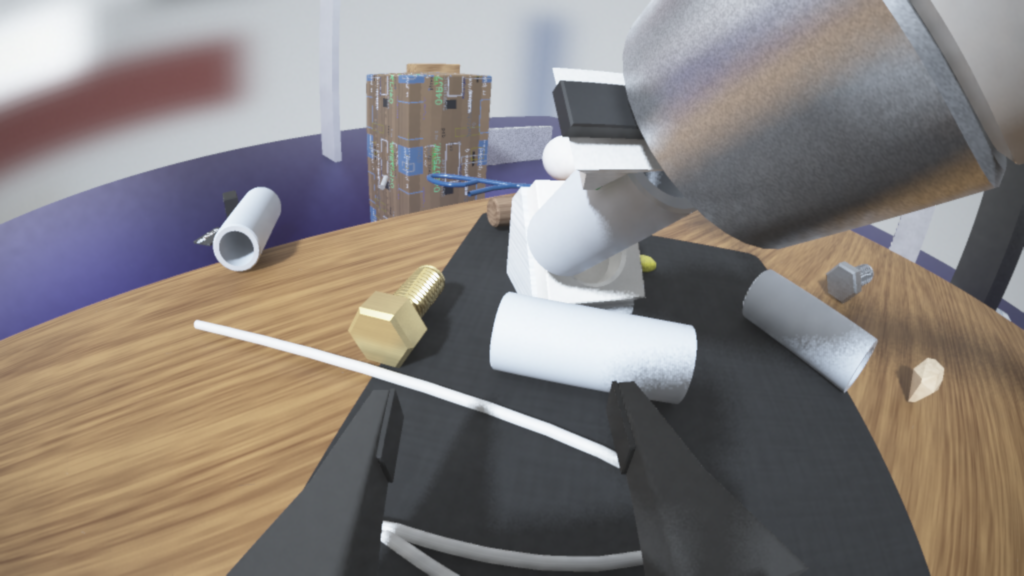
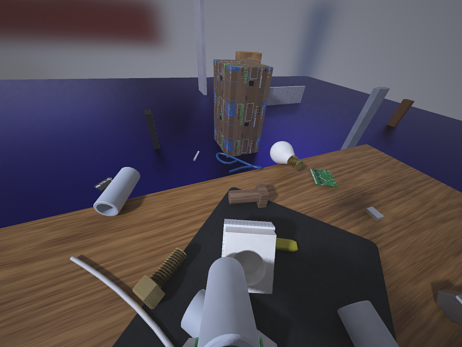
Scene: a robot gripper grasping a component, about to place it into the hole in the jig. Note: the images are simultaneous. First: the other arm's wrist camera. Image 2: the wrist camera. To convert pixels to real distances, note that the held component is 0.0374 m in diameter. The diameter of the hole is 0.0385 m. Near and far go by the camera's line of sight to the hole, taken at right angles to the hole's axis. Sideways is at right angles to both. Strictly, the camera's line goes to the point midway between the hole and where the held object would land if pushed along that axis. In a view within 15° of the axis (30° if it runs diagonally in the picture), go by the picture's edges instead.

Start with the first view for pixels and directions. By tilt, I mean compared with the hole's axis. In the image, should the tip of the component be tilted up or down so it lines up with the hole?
up
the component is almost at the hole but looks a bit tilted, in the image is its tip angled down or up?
its tip is angled down.
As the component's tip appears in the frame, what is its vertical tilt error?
Tip tilted down
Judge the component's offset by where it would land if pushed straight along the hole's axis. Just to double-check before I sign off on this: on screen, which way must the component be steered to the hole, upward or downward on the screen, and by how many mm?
Downward, 11.9 mm
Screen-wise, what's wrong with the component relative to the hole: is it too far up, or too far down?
It's too far up on the screen.
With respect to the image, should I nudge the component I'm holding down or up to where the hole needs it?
down
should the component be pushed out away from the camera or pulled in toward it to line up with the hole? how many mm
pushed out away from the camera, 21.6 mm
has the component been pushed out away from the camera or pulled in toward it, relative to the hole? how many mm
pulled in toward the camera, 21.6 mm
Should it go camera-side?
No.
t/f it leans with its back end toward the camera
false
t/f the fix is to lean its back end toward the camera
true
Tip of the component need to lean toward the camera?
No
